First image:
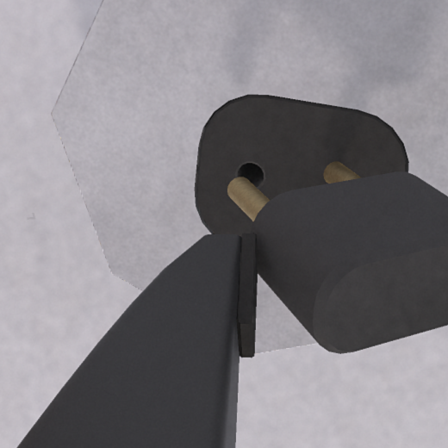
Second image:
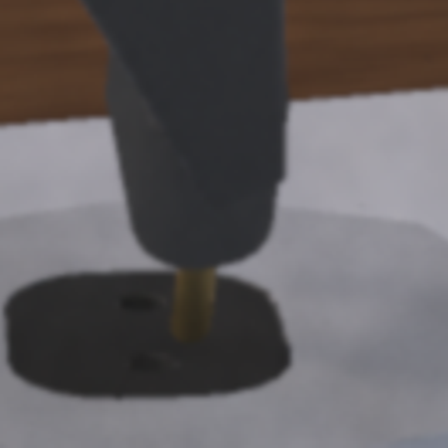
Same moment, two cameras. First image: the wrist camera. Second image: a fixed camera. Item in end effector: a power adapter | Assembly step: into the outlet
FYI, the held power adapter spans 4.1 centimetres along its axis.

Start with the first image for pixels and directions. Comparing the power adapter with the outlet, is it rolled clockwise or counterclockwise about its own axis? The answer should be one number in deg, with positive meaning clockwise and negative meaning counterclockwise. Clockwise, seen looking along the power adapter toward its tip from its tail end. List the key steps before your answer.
Across its tip, its midline runs from (286, 189) to (286, 168)
Matched to the outlet, that would run from (284, 190) to (288, 168)
So it's rolled about 7° counterclockwise
=> -7
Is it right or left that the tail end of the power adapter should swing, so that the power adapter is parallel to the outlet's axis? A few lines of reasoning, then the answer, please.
Tip at (286, 179)
30 mm back along its center line: (376, 255)
If it were straight, that would be at (265, 246)
The difference has a component of 110.2 px right
At about 6.87 px/mm, that's 110.2 / 6.87 = 16.0 mm
Its tail end leans asin(16.0 / 30) = 32° that way, so its tip points left
=> Left
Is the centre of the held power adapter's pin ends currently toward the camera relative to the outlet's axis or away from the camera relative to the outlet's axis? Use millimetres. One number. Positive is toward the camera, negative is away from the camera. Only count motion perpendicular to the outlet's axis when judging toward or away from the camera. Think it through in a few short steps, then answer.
The first image: tip at (286, 179), outlet at (299, 184)
The second image: tip at (176, 263), outlet at (146, 331)
Let g be the gap along the axis, d the offset away from the first image's camera, and s the offset to the right in the first image
s ≈ -2.5 mm
In the first image it looks -0.4 mm out along the axis: 0.34 g + 0.94 d + 0.03 s = -0.4
In the second image it looks 7.7 mm out along the axis: 0.93 g + 0.01 d - 0.36 s = 7.7
Solving: g = 7.3 mm, d = -3.0 mm
=> 3.0
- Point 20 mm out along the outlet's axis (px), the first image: (289, 224)
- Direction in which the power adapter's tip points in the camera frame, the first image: [-0.44, -0.45, 0.78]
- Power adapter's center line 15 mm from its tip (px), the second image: (185, 182)
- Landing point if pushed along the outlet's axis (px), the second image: (173, 323)
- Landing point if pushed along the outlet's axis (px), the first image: (290, 166)
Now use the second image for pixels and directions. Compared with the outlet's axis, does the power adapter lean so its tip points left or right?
Left
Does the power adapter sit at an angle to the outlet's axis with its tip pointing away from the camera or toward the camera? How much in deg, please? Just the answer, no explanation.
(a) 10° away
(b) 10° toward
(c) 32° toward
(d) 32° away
d
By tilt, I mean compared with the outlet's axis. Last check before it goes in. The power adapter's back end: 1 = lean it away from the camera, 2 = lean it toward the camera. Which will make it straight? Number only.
1
